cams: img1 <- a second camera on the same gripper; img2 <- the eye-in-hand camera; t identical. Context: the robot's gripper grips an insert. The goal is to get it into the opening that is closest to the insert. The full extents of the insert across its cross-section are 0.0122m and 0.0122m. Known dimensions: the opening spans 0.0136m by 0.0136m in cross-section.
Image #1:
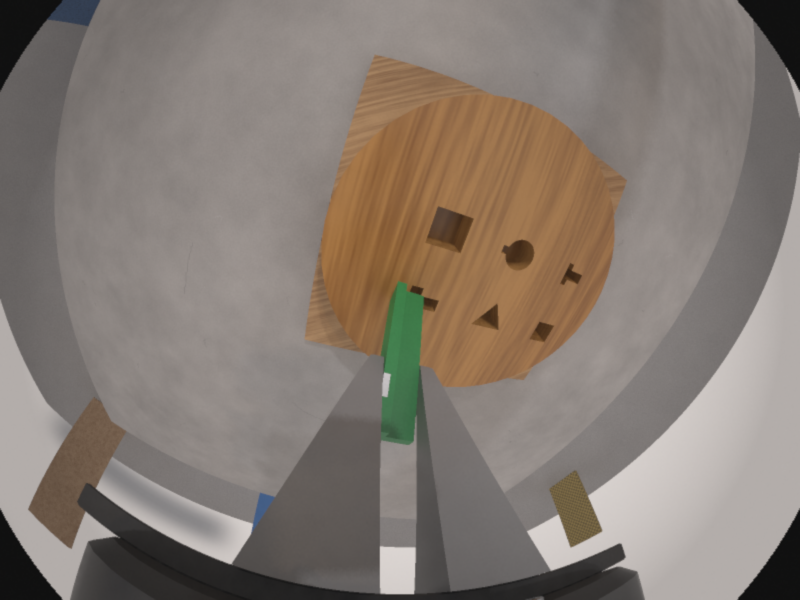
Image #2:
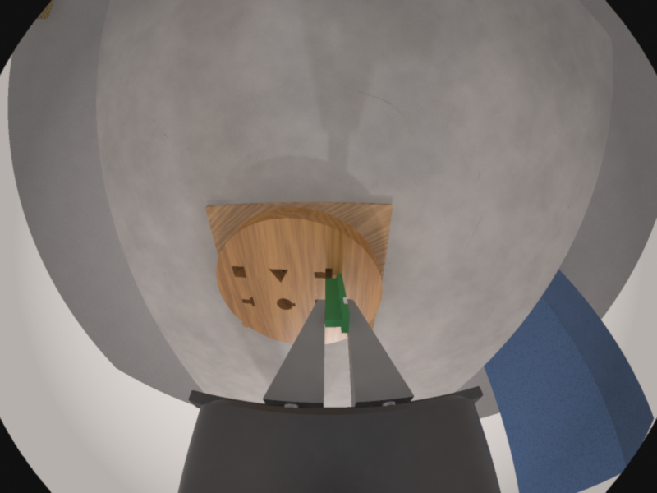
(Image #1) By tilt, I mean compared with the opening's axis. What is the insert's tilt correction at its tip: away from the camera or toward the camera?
The tip needs 15° away from the camera.

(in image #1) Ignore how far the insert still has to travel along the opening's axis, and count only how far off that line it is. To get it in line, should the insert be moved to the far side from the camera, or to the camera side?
To the far side from the camera, 6 mm.

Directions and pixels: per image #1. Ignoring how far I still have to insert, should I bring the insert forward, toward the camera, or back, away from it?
I should bring it back.

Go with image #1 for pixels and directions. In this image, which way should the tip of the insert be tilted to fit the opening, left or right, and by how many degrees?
Left, 12 degrees

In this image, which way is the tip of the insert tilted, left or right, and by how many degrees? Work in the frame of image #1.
Right, 12 degrees

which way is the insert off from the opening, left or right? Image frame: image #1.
left

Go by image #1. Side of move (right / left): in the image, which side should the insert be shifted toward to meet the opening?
Right
